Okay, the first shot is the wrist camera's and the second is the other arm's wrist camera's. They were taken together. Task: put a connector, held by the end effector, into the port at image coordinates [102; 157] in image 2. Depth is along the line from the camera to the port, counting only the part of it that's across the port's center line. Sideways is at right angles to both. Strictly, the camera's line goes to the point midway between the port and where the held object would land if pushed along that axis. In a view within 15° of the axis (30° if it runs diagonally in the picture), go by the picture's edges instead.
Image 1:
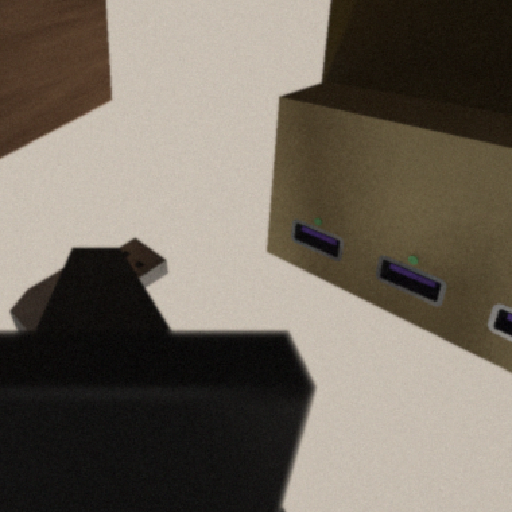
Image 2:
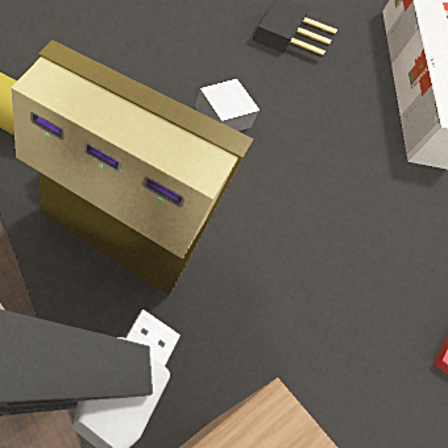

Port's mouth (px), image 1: (409, 280)
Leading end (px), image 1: (151, 254)
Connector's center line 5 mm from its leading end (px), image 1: (135, 264)
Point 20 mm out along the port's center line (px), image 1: (354, 317)
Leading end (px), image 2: (159, 324)
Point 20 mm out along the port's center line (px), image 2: (69, 199)
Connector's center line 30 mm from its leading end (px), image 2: (108, 417)
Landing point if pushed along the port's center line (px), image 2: (216, 226)
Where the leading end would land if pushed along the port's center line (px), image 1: (256, 206)
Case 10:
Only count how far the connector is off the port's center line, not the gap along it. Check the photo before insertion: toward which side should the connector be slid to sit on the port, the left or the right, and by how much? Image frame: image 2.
The left, 42 mm
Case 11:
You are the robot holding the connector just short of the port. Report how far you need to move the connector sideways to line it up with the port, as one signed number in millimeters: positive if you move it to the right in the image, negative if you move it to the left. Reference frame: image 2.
-42 mm
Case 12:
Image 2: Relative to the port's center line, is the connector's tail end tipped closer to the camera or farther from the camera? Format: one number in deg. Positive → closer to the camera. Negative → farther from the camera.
10
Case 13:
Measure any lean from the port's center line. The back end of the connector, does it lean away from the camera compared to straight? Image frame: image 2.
No
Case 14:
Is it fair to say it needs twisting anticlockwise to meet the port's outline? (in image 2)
Yes
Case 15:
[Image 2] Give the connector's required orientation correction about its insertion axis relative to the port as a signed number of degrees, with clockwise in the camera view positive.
-4°
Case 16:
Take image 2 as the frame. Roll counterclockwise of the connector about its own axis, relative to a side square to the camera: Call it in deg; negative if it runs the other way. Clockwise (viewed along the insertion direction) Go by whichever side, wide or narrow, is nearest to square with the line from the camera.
-4
